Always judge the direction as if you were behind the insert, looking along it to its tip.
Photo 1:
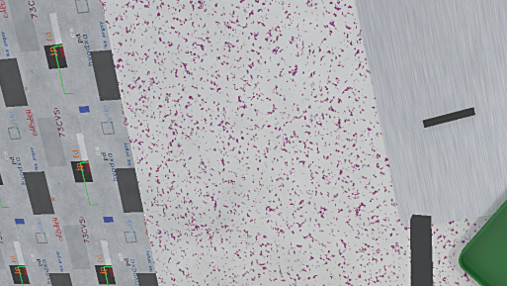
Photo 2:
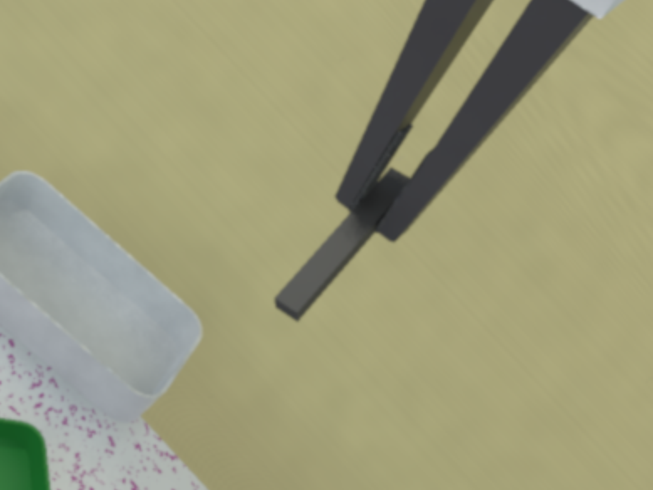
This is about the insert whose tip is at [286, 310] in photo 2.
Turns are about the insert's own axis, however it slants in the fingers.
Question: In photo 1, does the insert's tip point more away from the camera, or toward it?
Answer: away
